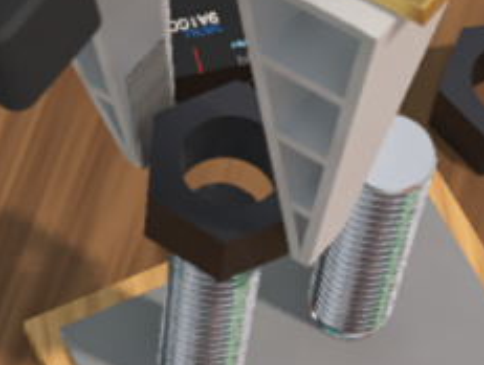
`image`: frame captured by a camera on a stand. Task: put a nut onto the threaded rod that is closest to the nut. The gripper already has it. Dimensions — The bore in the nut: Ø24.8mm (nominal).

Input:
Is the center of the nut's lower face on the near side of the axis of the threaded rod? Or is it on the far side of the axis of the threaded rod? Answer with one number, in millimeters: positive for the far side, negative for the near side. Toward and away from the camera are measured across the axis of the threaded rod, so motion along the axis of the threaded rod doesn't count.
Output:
+1
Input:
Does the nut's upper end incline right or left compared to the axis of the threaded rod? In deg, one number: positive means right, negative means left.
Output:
0
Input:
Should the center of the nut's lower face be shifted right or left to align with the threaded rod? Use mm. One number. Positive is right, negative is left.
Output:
0
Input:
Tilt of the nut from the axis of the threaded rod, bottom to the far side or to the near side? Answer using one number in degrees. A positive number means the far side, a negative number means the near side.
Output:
0
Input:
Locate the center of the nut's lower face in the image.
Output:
[225, 202]
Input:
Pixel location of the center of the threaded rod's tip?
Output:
[220, 222]
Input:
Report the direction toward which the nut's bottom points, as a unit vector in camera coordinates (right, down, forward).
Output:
[0.03, 0.41, 0.91]
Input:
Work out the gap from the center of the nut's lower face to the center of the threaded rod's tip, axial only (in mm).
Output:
9 mm
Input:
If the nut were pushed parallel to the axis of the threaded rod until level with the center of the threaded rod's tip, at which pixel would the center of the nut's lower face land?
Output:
[223, 219]
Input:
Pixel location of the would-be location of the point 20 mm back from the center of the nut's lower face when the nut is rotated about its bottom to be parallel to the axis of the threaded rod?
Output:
[231, 161]
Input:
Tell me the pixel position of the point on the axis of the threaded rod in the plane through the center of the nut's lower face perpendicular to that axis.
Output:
[223, 205]
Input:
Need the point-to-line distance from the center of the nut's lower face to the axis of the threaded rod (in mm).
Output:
1 mm
